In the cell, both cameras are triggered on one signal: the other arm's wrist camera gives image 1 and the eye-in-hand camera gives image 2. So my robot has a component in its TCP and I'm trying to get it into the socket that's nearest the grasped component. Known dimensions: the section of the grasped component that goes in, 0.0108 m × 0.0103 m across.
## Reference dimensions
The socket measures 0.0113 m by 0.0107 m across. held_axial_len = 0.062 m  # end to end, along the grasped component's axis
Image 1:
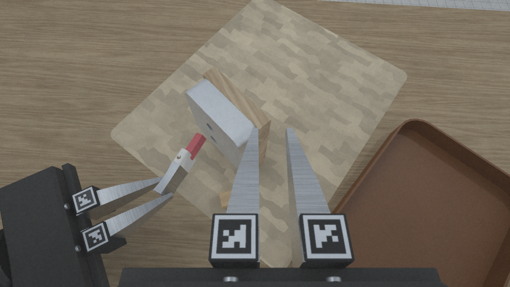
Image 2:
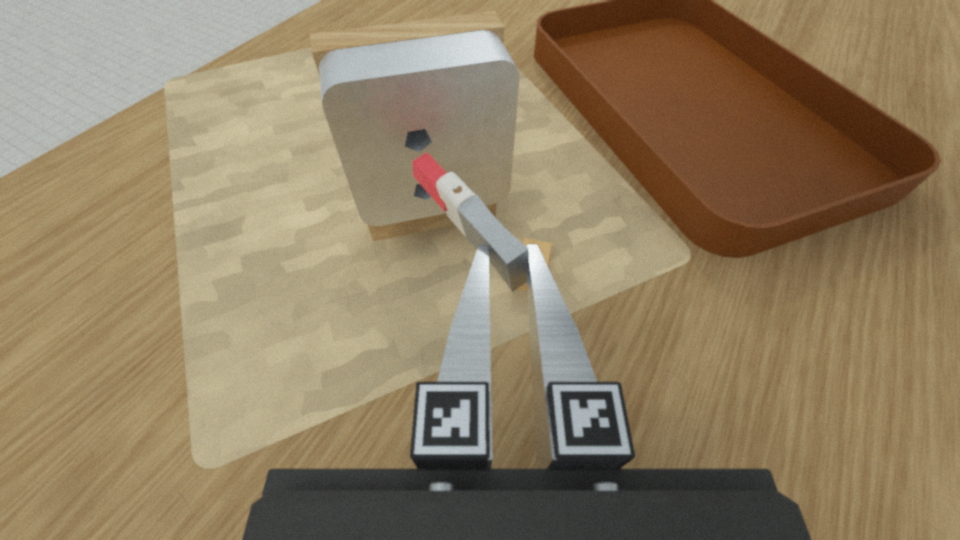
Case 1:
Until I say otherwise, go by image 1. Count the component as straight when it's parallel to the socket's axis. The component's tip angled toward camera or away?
away

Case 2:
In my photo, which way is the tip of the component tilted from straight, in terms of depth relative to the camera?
Away from the camera

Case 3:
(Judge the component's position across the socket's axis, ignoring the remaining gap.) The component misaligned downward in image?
Yes

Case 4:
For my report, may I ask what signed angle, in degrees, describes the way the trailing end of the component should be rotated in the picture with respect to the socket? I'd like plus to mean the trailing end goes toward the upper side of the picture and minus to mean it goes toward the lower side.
+18°

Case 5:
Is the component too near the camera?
No
